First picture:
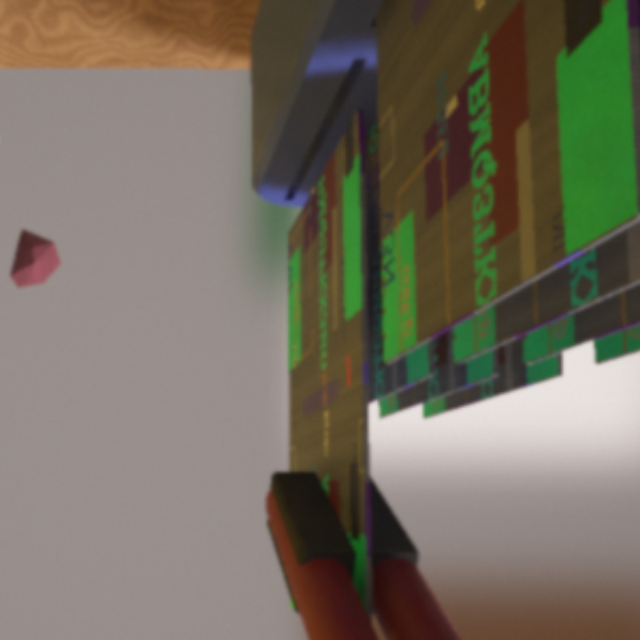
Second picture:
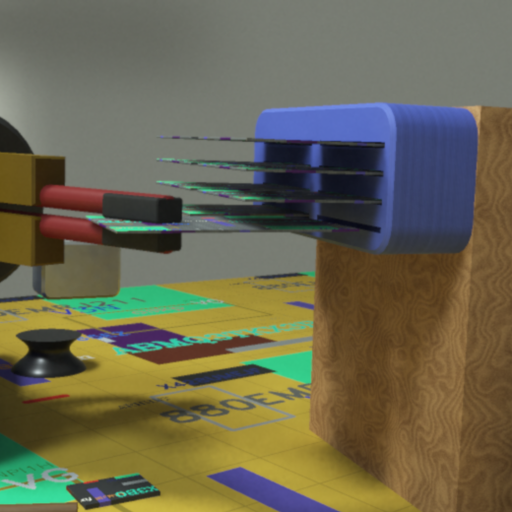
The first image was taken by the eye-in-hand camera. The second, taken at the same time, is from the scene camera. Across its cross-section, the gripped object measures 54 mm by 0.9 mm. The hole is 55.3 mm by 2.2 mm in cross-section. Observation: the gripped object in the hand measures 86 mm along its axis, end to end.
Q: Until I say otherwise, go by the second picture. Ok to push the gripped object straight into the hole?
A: Yes. It's lined up and straight, so slide it straight in.
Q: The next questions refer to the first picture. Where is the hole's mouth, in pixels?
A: [317, 142]
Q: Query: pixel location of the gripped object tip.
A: [318, 182]
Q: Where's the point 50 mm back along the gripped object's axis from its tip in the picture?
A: [321, 434]
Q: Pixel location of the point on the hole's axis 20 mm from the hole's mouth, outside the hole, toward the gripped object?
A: [319, 240]
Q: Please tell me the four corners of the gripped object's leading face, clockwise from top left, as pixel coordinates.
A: [355, 112], [361, 113], [292, 230], [288, 230]
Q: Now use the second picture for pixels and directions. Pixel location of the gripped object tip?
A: [327, 223]
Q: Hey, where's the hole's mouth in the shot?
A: [346, 223]
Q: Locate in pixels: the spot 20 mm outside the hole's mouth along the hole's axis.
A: [298, 223]
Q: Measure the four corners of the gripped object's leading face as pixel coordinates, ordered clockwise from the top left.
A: [300, 216], [357, 228], [357, 231], [300, 218]
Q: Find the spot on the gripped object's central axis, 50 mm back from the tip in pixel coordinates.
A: [201, 223]
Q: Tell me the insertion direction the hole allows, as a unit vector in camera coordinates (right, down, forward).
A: [0.91, -0.02, 0.42]
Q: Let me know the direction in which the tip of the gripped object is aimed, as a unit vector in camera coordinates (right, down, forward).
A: [0.91, -0.02, 0.42]
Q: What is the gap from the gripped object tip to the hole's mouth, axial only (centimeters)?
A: 0.81 cm
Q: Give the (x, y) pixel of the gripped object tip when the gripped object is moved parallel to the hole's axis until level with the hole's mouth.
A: [346, 223]
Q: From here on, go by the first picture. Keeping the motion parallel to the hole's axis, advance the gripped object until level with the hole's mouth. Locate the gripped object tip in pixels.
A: [318, 142]
